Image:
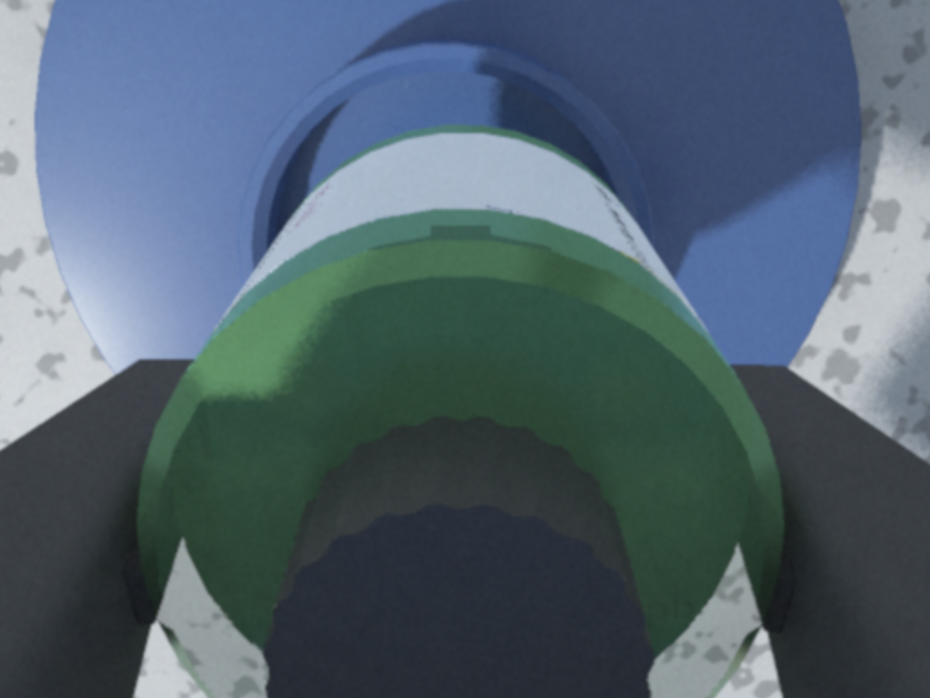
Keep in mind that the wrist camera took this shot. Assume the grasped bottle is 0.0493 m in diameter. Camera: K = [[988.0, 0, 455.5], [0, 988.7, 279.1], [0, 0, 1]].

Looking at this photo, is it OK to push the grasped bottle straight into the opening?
Yes. It's lined up and straight, so push it straight in.
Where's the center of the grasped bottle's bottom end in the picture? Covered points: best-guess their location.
(461, 313)
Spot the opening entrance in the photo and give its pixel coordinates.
(445, 257)
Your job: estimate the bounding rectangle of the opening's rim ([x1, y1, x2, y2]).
[264, 72, 627, 424]
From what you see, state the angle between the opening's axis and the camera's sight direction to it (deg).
14.5
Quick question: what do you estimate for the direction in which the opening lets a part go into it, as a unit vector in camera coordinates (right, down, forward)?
[0.02, -0.27, 0.96]
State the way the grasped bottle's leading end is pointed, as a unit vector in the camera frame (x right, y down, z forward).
[0.01, -0.30, 0.95]
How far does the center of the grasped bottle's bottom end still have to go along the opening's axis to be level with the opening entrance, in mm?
Hard to tell from nearly end-on: probably 29 to 46 mm. A look from the side would settle it.
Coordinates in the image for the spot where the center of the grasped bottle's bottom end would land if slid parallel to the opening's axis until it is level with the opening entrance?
(463, 252)
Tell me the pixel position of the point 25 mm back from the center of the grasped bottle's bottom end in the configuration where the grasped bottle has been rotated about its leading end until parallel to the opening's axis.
(459, 386)
